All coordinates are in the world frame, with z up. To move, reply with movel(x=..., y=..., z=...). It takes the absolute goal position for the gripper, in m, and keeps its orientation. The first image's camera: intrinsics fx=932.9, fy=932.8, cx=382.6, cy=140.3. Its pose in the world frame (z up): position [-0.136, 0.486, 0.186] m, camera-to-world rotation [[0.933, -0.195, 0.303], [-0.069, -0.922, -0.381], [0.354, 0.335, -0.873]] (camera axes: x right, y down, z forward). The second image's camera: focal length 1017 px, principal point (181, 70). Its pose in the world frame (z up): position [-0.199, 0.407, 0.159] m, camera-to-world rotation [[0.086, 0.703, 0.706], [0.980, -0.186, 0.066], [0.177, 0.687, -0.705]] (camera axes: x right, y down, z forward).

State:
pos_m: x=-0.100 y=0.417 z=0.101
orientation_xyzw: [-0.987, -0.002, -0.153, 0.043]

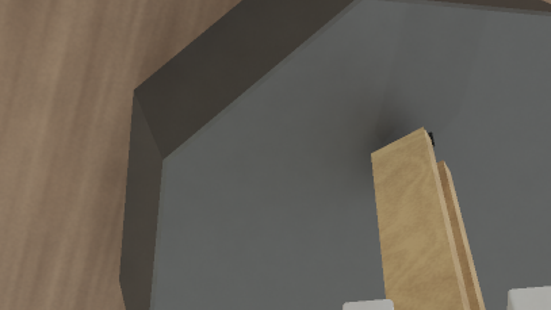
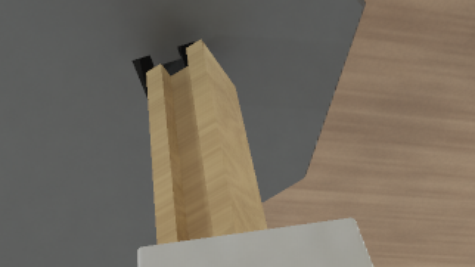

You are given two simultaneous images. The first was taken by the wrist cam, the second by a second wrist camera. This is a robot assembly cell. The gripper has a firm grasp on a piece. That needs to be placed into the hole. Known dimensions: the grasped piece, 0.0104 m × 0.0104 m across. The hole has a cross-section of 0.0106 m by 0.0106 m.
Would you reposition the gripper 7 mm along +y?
movel(x=-0.100, y=0.424, z=0.101)
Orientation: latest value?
[-0.987, -0.002, -0.153, 0.043]
